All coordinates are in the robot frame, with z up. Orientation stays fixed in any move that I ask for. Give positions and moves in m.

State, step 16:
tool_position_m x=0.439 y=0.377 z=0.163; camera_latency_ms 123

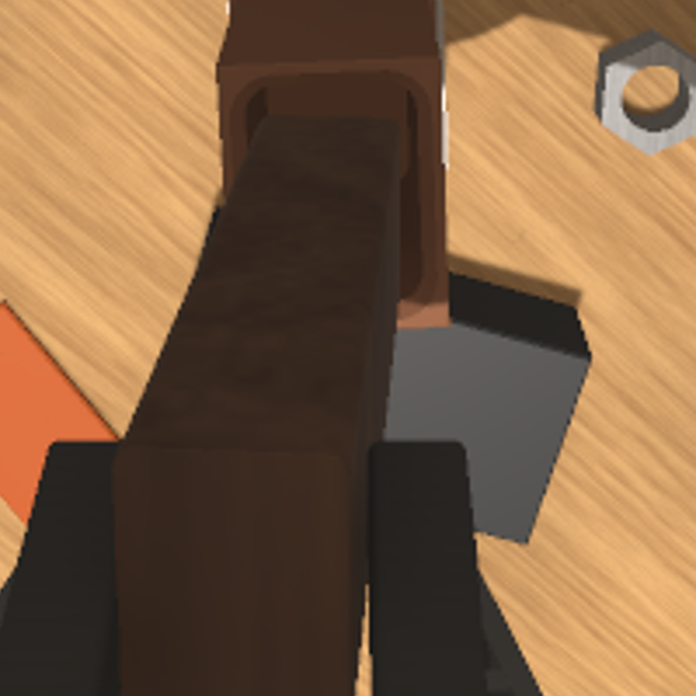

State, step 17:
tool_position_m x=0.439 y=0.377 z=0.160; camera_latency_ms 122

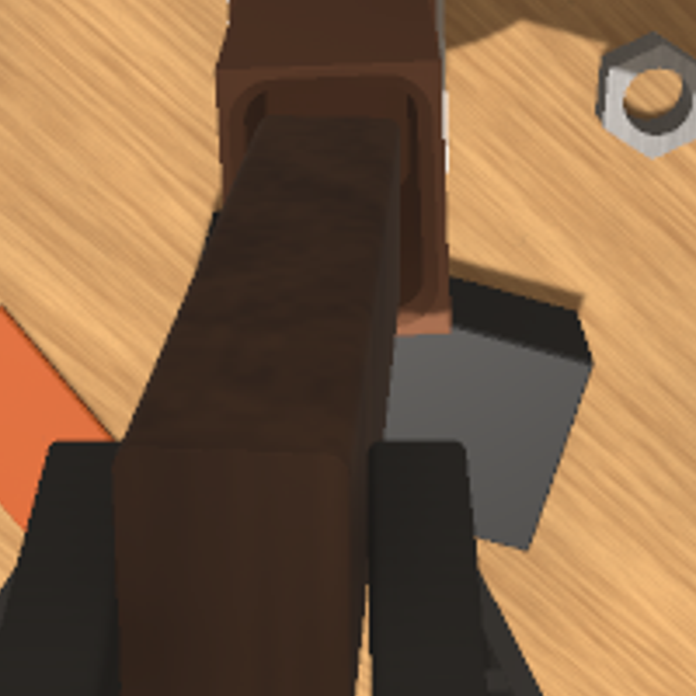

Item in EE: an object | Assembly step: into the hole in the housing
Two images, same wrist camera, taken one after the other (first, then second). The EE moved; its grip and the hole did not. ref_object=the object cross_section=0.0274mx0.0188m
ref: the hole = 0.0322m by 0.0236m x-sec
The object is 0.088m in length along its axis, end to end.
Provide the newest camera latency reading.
122 ms
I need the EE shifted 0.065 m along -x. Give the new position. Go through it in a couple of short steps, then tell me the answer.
Now at x=0.439 y=0.377 z=0.160
Move by x=-0.065 y=0.000 z=0.000
x: 0.439 - 0.065 = 0.374
y: 0.377 + 0.000 = 0.377
z: 0.160 + 0.000 = 0.160
Answer: x=0.374 y=0.377 z=0.160
